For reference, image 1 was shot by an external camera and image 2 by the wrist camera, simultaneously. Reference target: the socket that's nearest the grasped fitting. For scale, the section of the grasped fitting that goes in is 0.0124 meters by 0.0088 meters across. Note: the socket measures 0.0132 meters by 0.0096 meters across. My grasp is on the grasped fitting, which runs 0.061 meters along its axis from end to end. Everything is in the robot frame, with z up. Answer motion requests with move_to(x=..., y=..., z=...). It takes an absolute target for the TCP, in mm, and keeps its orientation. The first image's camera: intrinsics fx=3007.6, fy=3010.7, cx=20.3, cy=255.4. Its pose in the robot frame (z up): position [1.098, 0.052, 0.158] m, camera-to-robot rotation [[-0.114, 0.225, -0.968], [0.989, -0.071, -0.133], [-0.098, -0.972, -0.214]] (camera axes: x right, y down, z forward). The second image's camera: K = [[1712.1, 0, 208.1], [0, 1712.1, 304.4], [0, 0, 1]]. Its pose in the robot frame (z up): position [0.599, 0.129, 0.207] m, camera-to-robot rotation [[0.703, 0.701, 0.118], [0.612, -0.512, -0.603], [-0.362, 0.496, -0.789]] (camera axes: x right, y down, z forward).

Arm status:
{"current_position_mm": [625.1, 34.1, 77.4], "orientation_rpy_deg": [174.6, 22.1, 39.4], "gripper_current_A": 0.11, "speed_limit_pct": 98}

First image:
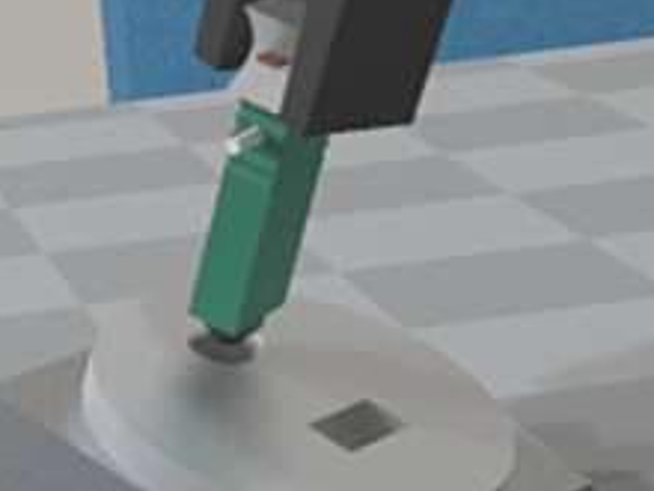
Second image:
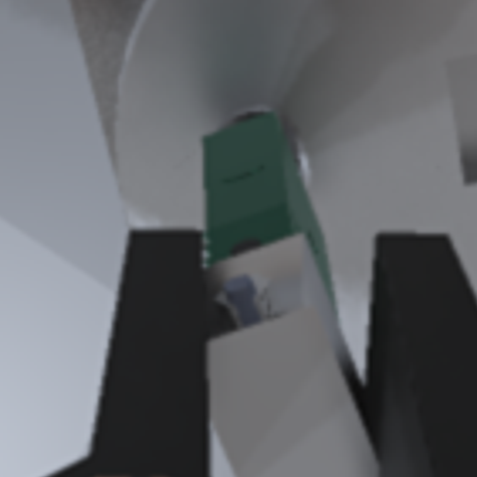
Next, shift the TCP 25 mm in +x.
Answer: move_to(x=650.1, y=34.1, z=77.4)
